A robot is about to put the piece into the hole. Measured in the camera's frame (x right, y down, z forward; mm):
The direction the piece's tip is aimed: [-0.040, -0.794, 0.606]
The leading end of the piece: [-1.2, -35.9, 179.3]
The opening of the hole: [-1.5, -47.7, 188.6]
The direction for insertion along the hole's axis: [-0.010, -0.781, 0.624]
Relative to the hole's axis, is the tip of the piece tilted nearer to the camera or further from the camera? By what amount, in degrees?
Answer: nearer, 1°
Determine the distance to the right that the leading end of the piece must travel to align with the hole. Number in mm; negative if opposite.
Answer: 0
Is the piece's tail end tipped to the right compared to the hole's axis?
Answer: yes
